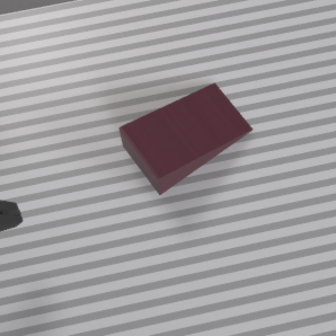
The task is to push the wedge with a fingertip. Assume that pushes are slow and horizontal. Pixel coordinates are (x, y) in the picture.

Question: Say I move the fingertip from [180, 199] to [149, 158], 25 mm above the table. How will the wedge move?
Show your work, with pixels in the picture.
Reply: In the picture, it goes mostly up.
The center of mass is at [174, 141].
The push's line passes left of the center of mass.
Pushing up, left of the center of mass, turns it clockwise.
Answer: It slides, and turns clockwise by about 30° (seen from above).
